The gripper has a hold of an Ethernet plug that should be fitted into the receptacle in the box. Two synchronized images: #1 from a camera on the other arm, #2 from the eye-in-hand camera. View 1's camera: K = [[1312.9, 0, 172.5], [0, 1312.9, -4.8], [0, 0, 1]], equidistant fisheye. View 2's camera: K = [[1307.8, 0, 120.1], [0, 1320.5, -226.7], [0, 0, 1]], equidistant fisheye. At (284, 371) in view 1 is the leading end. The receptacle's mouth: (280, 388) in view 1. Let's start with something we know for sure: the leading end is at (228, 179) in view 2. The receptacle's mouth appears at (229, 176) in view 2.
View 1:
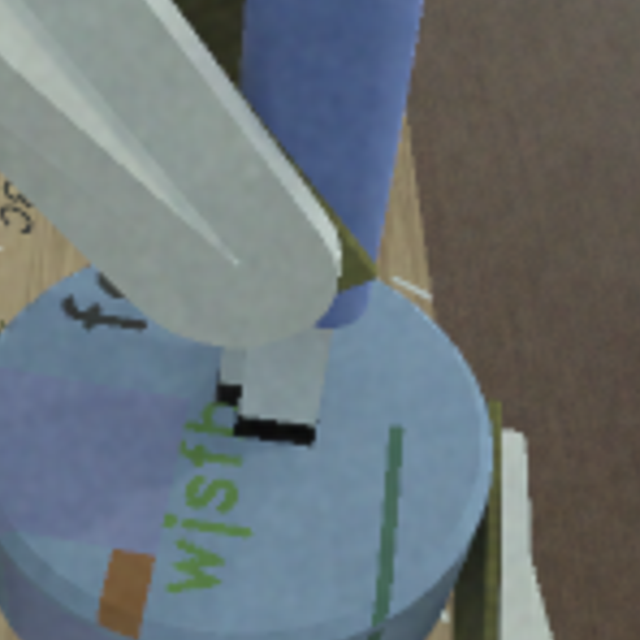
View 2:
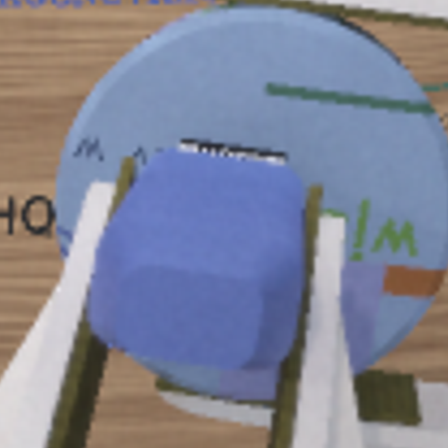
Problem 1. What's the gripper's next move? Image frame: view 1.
It's lined up and straight, so push it straight in.
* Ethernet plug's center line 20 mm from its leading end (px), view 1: (307, 208)
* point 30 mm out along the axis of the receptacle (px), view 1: (316, 135)
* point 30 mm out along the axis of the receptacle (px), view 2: (210, 240)
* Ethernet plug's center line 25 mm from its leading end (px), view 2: (212, 233)
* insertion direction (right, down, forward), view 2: [0.14, 0.10, 0.99]
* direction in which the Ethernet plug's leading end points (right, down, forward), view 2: [0.14, 0.10, 0.99]
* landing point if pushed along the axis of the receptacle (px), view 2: (229, 175)
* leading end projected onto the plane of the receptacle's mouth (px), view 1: (282, 389)
